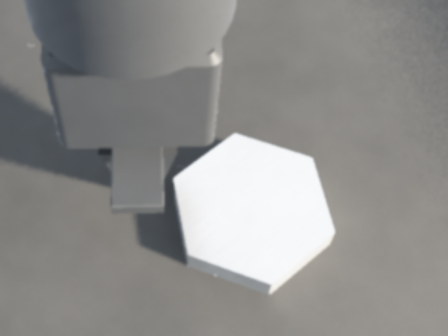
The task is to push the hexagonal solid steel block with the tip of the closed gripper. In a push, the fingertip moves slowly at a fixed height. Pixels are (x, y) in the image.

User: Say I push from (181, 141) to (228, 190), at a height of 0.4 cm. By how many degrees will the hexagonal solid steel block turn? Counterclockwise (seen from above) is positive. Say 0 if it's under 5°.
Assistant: 0
